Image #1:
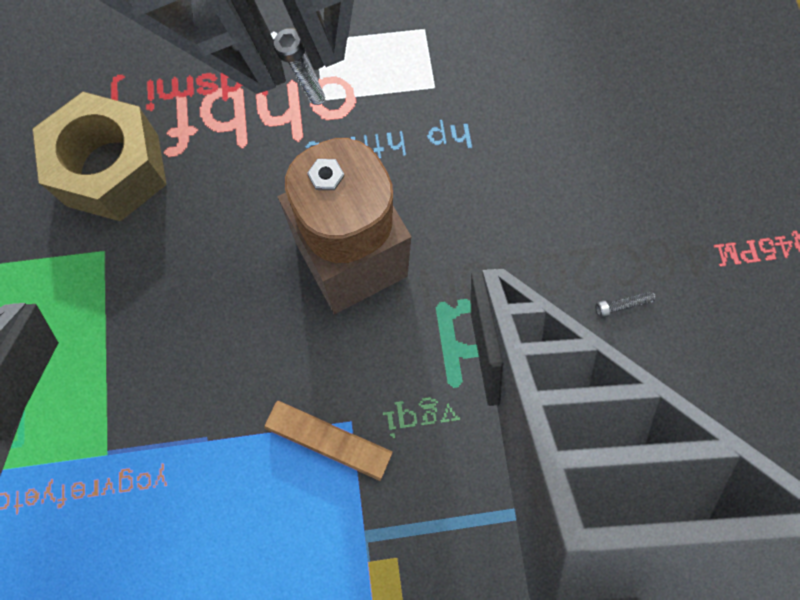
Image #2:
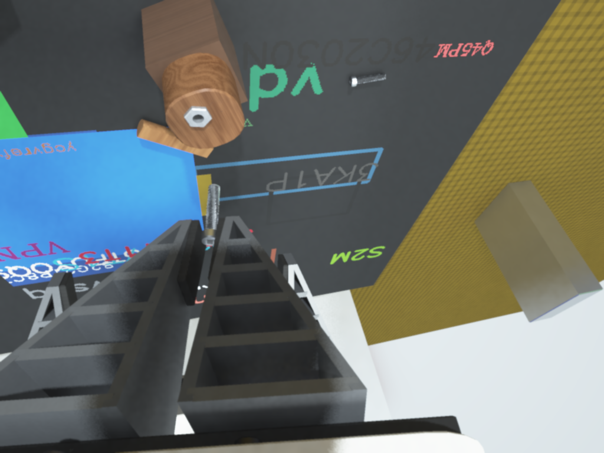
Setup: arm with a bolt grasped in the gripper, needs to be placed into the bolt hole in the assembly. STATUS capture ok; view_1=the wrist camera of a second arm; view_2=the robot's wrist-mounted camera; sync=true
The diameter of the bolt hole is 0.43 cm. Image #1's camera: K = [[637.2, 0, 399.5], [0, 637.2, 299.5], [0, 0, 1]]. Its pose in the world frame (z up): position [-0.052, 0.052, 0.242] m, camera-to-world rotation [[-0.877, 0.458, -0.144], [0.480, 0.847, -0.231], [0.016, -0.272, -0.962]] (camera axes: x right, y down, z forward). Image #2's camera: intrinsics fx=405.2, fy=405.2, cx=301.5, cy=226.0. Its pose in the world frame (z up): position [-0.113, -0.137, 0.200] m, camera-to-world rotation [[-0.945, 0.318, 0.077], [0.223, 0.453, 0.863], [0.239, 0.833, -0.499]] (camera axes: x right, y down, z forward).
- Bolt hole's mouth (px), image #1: (325, 173)
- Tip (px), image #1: (317, 98)
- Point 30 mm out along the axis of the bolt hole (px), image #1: (313, 114)
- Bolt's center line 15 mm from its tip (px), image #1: (297, 59)
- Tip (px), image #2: (214, 187)
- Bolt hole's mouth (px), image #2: (198, 118)
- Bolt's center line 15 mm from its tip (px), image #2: (211, 224)
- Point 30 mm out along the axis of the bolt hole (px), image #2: (207, 179)
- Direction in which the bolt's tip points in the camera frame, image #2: [-0.06, -0.85, 0.53]
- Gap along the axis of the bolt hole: 35 mm
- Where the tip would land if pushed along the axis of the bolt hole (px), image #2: (202, 116)
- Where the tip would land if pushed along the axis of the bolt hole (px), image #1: (331, 168)
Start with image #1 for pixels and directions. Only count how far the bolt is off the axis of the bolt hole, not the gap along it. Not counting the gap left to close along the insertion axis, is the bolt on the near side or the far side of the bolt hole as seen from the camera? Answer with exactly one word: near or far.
far
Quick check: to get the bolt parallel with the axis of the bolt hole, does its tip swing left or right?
Left
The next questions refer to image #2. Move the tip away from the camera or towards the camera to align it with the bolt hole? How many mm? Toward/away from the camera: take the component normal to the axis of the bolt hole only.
1 mm away
